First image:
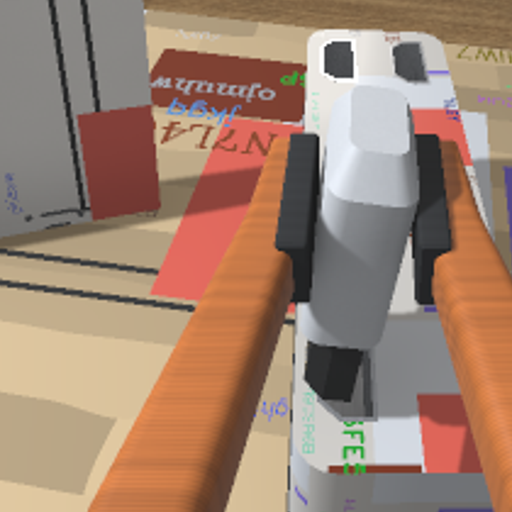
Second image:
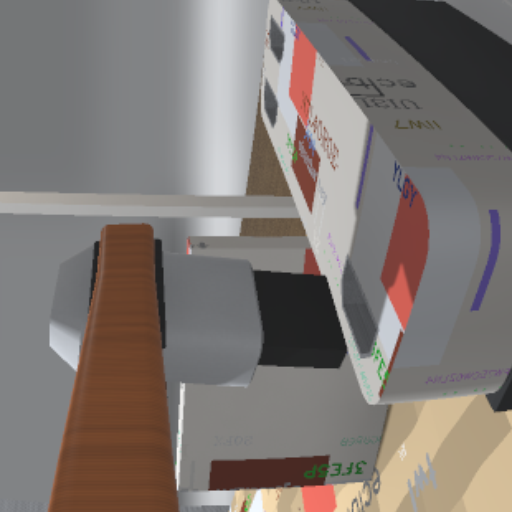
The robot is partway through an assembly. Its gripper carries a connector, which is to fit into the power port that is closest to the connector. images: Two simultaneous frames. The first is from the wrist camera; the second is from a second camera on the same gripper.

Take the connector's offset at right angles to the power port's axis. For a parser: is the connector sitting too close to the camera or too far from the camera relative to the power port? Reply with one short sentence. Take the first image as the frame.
It is too close to the camera.
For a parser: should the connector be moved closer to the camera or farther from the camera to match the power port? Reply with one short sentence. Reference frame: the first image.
It should be moved farther from the camera.
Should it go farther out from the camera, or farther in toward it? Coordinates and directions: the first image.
Farther out from the camera, 1 mm.
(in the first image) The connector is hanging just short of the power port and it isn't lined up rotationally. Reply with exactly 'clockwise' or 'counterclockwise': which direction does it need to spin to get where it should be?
counterclockwise
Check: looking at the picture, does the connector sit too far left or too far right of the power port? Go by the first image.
Too far left
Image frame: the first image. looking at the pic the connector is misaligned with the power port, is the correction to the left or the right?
to the right
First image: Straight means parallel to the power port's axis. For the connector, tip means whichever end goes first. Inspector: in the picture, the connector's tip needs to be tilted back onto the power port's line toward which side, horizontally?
Right
